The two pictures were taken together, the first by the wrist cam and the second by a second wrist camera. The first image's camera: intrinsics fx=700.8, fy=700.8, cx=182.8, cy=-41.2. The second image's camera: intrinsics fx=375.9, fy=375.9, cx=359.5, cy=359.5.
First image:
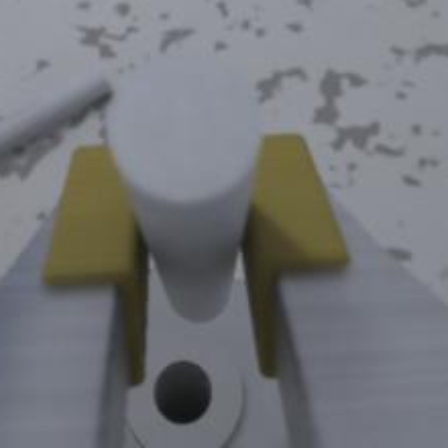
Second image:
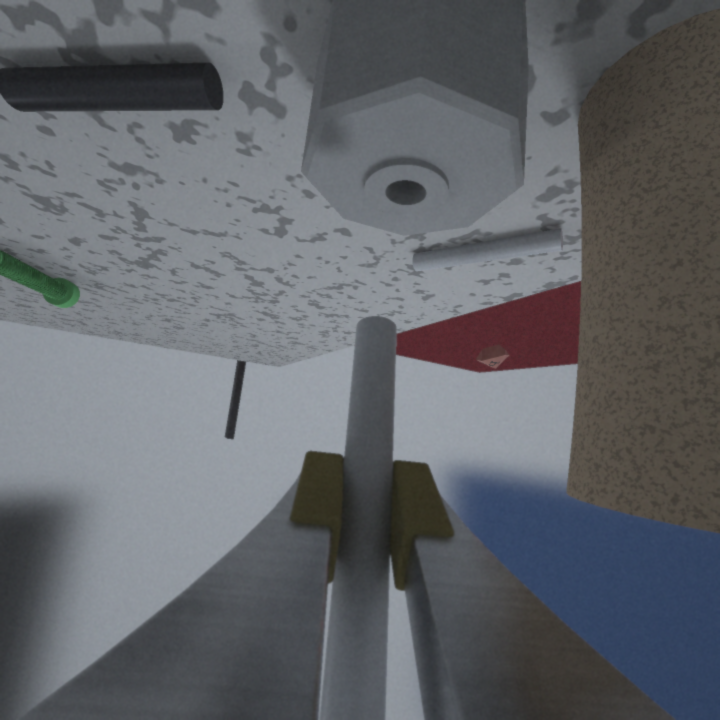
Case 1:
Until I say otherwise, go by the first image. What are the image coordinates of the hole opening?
(182, 391)

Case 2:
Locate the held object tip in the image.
(198, 286)

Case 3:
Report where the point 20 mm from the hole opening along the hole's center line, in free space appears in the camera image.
(177, 339)

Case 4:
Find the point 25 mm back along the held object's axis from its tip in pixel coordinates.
(196, 256)

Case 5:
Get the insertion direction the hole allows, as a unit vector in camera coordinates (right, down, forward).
[0.04, 0.80, 0.60]

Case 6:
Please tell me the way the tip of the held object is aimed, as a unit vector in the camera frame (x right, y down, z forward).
[0.03, 0.54, 0.84]

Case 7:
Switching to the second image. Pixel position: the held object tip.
(376, 328)

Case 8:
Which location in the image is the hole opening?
(405, 193)

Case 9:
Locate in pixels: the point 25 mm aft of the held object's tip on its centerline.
(370, 426)

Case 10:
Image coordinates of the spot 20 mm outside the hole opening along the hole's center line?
(398, 266)

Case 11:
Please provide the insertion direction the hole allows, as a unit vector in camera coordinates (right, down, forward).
[0.11, -0.98, 0.16]

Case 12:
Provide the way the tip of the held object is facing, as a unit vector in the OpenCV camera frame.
[0.07, -0.86, 0.50]

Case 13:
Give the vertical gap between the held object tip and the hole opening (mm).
36.4

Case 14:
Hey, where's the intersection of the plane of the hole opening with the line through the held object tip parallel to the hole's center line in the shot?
(390, 191)

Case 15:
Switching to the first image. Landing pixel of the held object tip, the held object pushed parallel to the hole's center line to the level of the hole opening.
(204, 389)

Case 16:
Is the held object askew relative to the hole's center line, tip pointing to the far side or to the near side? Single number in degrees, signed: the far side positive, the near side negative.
20

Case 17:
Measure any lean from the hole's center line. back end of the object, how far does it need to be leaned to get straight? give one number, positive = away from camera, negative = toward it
+20°

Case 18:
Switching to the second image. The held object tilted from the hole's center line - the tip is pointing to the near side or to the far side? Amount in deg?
20° to the far side

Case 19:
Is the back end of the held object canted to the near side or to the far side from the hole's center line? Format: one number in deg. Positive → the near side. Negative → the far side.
20
